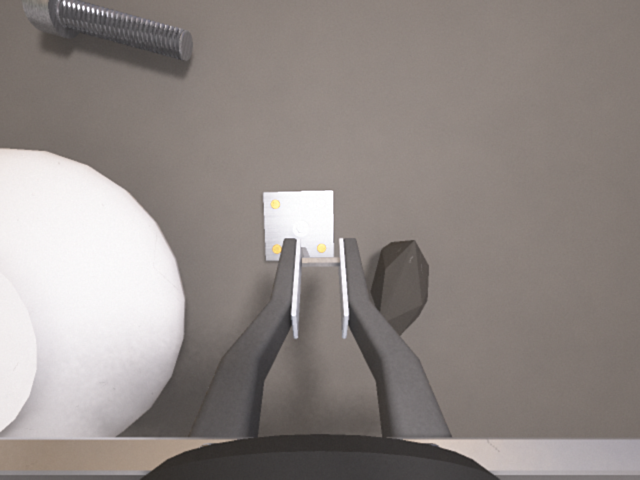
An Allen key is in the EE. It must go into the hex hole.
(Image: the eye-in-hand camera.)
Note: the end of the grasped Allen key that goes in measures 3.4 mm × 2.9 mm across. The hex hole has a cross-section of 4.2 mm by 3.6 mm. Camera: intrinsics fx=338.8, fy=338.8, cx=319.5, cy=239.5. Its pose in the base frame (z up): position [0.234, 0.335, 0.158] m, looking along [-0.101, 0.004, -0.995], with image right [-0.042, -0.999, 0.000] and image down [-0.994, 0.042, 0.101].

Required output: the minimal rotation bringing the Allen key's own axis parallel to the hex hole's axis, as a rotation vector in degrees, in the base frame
[-5, 0, 0]
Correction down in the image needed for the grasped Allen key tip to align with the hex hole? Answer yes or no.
no
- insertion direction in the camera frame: [0.00, -0.10, 0.99]
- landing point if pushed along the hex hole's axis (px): (304,247)
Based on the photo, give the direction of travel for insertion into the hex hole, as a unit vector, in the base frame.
[0.00, 0.00, -1.00]
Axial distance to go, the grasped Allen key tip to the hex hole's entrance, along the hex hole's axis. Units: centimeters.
Hard to tell when looking along the axis: probably 0.3 to 1.9 cm. A look from the side would settle it.
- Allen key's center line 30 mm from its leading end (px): (306,261)
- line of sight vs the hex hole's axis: 5.0°
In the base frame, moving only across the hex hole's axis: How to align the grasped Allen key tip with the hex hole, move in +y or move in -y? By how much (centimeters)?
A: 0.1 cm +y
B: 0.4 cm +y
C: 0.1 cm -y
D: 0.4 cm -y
A
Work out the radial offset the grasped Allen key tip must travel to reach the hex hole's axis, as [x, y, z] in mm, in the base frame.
[8.6, 1.2, 0.0]
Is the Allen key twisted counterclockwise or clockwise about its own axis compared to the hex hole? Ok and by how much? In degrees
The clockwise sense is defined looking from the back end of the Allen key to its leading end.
Unclear from this view: somewhere between 9.0° clockwise and 22.0° counterclockwise. A closer look or another angle would help.
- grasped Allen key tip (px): (303,250)
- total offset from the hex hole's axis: 0.9 cm
